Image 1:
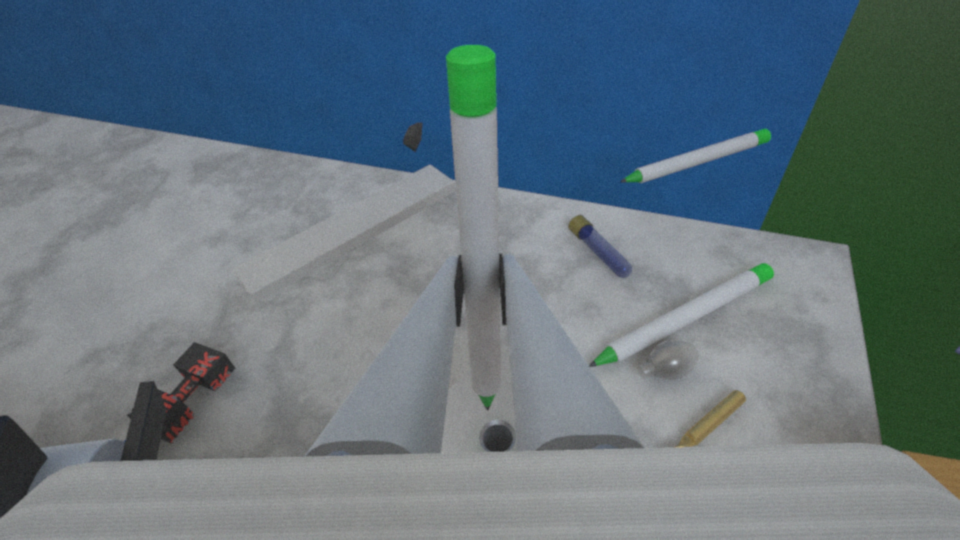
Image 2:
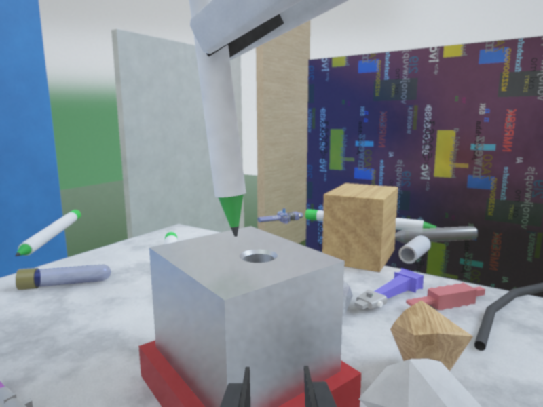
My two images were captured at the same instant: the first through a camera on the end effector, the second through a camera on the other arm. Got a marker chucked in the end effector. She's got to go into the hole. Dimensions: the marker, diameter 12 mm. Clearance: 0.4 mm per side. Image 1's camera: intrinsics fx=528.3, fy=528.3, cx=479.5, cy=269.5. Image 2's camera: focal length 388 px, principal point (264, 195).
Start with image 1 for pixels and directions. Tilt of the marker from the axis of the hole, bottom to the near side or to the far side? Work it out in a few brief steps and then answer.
If it were straight, the marker would be seen about 29° from end-on
It's seen about 35° from end-on
Its top leans 35 - 29 = 6° to the far side, so its bottom points to the near side
Answer: near side

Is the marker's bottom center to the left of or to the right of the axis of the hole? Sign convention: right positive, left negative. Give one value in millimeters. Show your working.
Bottom at (487, 409), hole at (497, 436)
Gap along the axis ≈ 8.7 mm
Pushed straight in, it lands at (488, 419)
Its miss has a component of 7.4 px left
Scale that way ≈ 2.36 px/mm
Offset = 7.4 / 2.36 = 3.1 mm
Answer: -3.1

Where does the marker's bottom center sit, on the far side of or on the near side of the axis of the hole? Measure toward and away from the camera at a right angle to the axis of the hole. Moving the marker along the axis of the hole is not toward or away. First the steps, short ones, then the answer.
Image 1: bottom at (487, 409), hole at (497, 436)
Image 2: bottom at (235, 236), hole at (258, 255)
Let g be the gap along the axis, d the offset away from image 1's camera, and s the offset to the right in image 1
s ≈ -3.2 mm
In image 1 it looks 11.3 mm out along the axis: 0.44 g + 0.9 d + 0.01 s = 11.3
In image 2 it looks 7.7 mm out along the axis: 0.94 g + 0.07 d + 0.34 s = 7.7
Solving: g = 8.7 mm, d = 8.3 mm
Answer: far side

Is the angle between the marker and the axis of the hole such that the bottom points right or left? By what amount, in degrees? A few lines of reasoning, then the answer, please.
Bottom at (487, 409)
50 mm back along its center line: (483, 325)
If it were straight, that would be at (480, 338)
The difference has a component of 4.3 px right
At about 2.83 px/mm, that's 4.3 / 2.83 = 1.5 mm
Its top leans asin(1.5 / 50) = 2° that way, so its bottom points left
Answer: left, 2°

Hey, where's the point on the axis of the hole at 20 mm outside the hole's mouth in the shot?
(495, 413)

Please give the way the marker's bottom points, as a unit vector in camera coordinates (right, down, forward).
[0.04, 0.76, 0.64]

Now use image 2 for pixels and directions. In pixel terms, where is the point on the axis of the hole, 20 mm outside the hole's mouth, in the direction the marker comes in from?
(257, 207)

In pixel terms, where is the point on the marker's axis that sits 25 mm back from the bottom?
(227, 173)

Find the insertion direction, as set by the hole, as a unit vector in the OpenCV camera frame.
[0.01, 0.98, 0.19]

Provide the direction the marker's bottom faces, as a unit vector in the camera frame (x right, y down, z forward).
[0.11, 0.98, 0.14]

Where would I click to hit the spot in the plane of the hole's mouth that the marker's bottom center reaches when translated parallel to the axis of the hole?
(236, 257)

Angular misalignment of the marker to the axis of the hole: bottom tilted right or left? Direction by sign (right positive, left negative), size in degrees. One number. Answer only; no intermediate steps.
6
